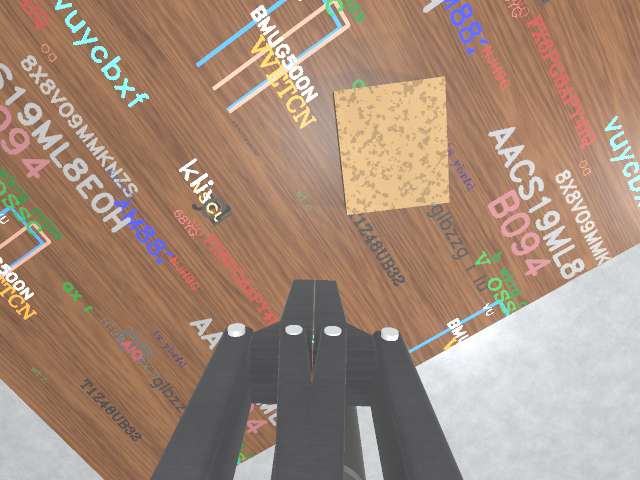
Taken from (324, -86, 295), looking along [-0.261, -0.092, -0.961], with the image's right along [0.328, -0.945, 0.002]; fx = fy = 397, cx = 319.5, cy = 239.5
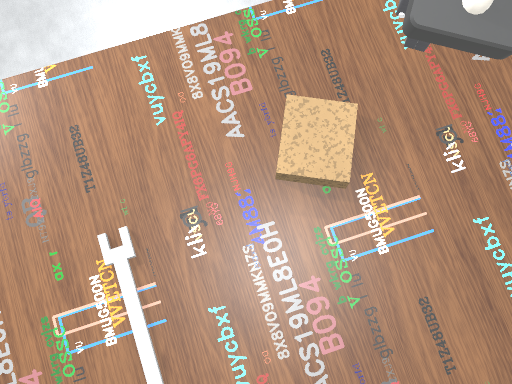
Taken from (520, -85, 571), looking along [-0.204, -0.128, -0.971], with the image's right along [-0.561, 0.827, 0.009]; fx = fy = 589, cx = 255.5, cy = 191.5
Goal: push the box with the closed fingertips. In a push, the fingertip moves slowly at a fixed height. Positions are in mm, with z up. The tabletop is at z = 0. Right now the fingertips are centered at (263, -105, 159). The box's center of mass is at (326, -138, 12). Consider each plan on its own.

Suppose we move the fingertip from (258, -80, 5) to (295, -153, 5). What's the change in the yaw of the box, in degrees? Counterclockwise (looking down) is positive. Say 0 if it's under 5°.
34

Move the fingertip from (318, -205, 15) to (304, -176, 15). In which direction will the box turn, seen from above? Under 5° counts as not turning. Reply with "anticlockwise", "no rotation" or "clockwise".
clockwise

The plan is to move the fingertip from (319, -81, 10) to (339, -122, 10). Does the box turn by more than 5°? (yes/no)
yes

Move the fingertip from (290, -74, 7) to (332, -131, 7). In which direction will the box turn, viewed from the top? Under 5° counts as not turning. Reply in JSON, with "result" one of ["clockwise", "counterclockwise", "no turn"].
{"result": "clockwise"}

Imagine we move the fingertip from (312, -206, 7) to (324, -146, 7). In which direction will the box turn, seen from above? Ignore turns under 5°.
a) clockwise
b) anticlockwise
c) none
a

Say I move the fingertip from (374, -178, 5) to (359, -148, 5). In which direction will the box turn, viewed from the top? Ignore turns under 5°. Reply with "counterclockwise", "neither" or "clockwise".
counterclockwise

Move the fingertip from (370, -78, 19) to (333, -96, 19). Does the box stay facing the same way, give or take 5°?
No

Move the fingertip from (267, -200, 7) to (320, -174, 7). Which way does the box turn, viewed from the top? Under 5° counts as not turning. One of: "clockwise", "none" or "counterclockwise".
counterclockwise

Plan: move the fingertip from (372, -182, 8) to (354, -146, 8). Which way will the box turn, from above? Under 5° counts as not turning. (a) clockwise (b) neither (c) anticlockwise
c

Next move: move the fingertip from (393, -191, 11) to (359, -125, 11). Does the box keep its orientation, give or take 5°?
No.
